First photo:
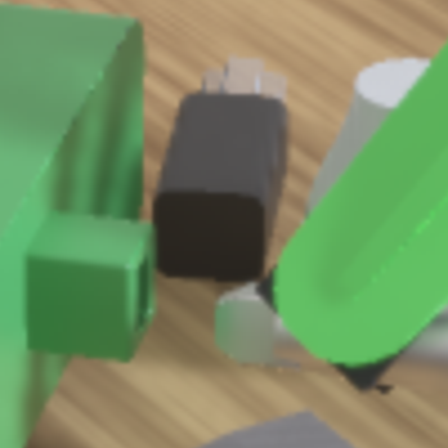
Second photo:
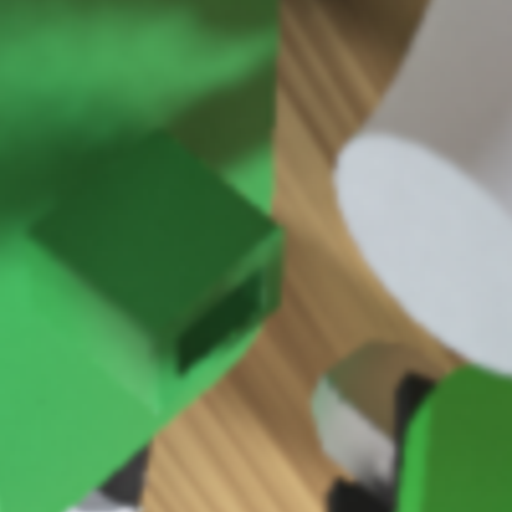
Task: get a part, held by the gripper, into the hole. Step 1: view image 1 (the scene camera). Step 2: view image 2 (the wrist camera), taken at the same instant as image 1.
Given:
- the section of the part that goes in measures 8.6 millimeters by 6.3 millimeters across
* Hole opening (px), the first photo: (142, 293)
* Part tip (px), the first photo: (219, 320)
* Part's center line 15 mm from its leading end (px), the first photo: (341, 334)
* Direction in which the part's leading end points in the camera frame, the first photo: [-0.97, -0.10, 0.21]
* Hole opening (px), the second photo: (222, 322)
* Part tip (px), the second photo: (341, 371)
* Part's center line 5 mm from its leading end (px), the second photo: (390, 415)
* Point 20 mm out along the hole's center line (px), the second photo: (424, 488)
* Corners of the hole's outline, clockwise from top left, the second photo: (178, 337), (265, 263), (263, 308), (179, 381)
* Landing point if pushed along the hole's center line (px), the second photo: (248, 296)
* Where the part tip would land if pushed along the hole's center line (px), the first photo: (143, 310)

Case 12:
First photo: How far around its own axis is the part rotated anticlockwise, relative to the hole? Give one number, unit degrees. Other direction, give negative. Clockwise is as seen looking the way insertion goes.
-14

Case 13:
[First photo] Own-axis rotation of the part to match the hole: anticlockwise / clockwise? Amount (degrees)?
14° anticlockwise

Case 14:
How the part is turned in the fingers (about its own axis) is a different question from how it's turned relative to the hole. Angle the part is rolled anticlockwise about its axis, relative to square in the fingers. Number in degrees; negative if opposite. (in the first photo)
17

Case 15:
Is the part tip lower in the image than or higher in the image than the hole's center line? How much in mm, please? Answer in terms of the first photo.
2.1 mm lower

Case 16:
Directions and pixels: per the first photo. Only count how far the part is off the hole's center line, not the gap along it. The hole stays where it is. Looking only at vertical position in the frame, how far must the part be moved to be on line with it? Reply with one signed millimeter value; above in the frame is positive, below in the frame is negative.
+2.1 mm

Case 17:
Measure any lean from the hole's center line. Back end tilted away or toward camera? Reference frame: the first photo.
toward

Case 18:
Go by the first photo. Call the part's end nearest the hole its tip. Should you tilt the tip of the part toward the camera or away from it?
toward

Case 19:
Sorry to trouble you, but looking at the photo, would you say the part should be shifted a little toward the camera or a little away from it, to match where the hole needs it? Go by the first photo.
toward

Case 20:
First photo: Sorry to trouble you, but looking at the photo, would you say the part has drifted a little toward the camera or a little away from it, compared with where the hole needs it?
away

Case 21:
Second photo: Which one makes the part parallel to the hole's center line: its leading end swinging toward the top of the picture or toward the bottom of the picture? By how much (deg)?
2° down

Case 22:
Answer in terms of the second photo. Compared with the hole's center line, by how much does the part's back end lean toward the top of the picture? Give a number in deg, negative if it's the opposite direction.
-2
